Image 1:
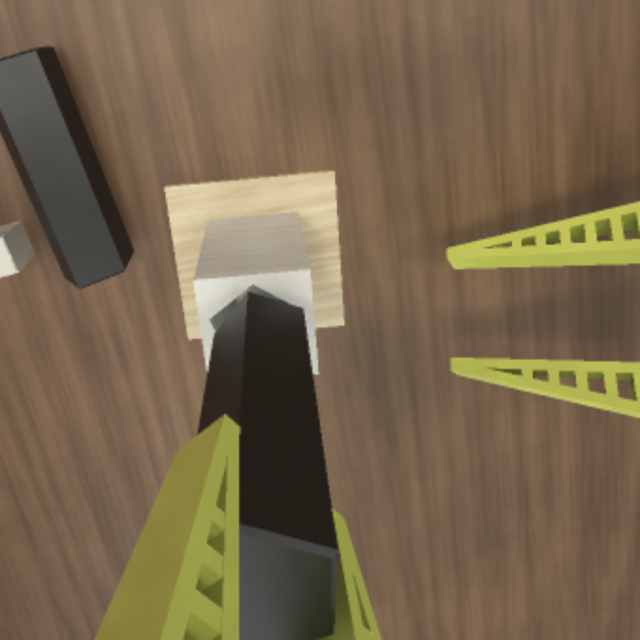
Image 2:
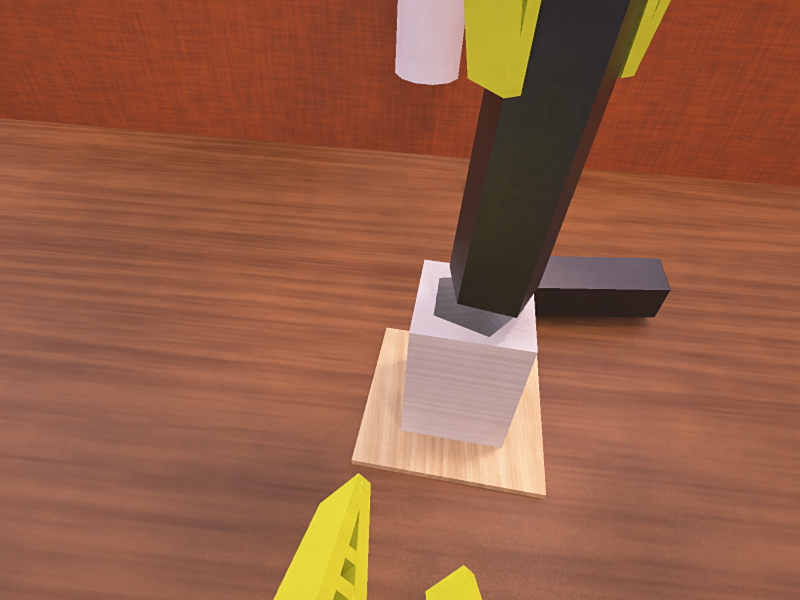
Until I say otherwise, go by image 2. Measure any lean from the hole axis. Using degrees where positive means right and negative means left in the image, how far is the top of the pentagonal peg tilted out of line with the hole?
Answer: 2°
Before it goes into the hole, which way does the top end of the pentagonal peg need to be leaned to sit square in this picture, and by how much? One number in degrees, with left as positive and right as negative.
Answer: 2°
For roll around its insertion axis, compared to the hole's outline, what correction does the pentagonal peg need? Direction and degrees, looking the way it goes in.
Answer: Clockwise 12°
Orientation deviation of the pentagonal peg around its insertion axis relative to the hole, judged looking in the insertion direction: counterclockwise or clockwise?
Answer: counterclockwise
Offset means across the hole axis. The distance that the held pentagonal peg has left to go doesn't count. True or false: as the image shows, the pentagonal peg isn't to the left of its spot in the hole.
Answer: True
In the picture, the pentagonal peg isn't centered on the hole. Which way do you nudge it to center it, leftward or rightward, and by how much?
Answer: Leftward, 4 mm
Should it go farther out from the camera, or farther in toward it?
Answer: Farther out from the camera, 2 mm.
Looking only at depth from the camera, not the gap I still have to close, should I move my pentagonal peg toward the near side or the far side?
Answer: Toward the far side.
